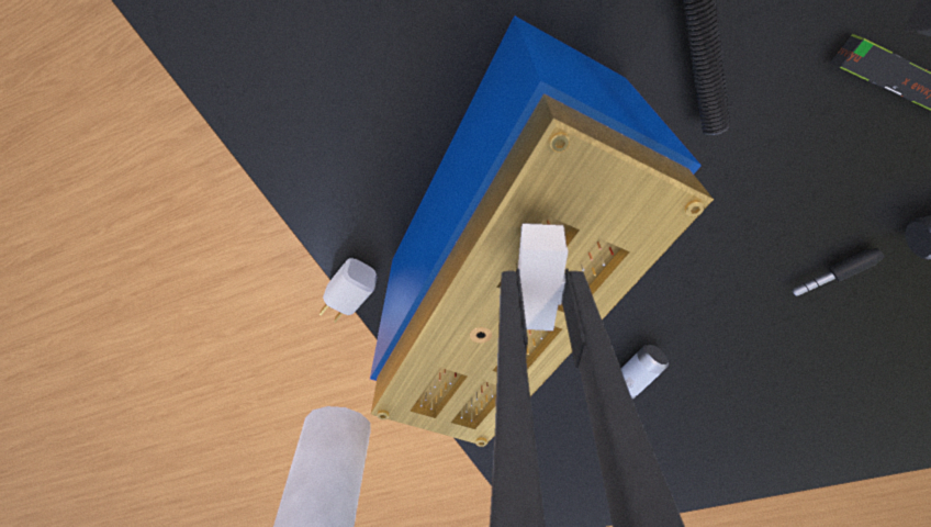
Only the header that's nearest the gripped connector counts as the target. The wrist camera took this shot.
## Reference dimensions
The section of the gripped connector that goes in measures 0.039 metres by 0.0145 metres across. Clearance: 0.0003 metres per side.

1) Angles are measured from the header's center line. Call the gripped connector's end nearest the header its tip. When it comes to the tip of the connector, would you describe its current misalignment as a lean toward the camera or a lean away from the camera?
Toward
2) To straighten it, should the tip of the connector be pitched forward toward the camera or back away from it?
The tip should be pitched back away from the camera.
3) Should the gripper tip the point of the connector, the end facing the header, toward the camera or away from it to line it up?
Away from it
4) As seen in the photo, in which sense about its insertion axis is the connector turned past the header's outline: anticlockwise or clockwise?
anticlockwise
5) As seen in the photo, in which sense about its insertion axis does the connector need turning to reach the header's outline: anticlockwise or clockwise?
clockwise
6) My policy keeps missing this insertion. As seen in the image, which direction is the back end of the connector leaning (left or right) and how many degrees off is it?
Left, 5 degrees
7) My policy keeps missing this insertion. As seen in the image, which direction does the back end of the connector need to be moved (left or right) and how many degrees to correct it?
Right, 5 degrees
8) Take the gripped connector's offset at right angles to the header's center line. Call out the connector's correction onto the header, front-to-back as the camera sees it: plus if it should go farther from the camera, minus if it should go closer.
+3.4 mm
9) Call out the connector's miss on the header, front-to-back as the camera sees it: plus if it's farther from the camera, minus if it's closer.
-3.4 mm
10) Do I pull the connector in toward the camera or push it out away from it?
Push it out away from the camera, 3.4 mm.
